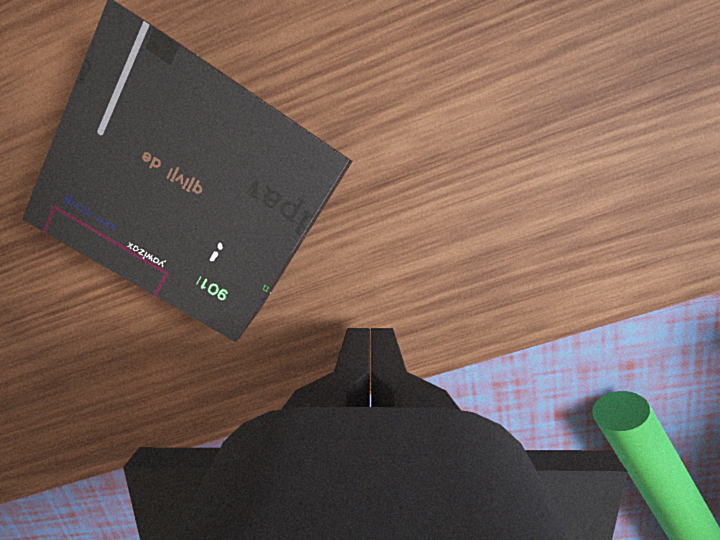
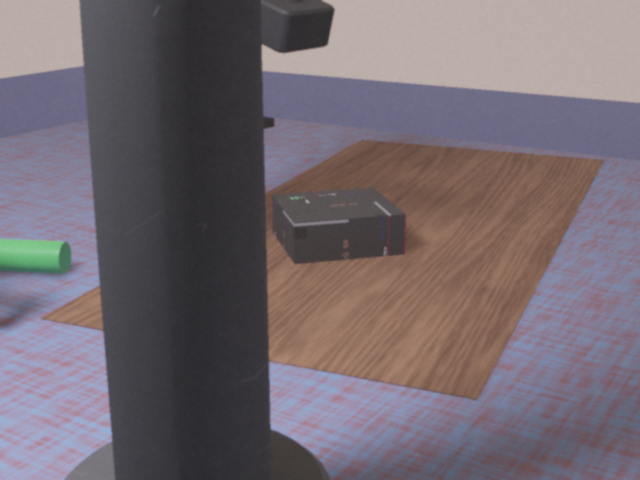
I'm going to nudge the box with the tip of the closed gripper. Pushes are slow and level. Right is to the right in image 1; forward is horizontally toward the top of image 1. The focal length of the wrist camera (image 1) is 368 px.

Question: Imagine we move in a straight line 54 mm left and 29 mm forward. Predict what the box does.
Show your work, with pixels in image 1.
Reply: The push goes from (370, 358) to (203, 277).
In image 1, it goes mostly left.
The center of mass is at (200, 187). Projected to the push's height, it's at (193, 188).
The push's line passes below the center of mass.
Pushing left, below the center of mass, turns it clockwise.
Answer: It slides, and turns clockwise by about 25° (seen from above).
